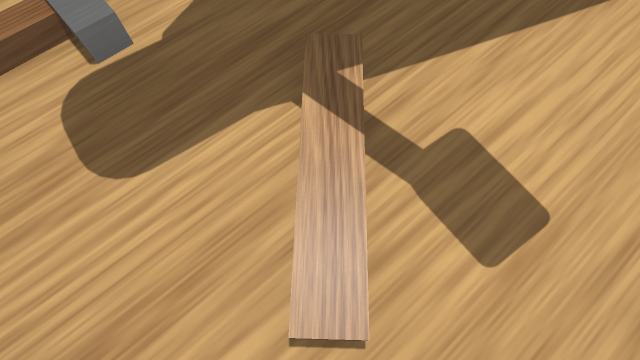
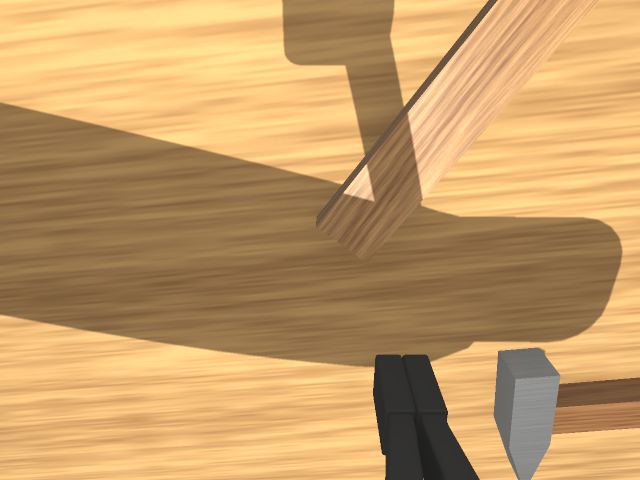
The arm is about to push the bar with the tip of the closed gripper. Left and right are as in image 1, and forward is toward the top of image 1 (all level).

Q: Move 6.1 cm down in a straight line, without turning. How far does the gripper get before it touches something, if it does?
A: All the way
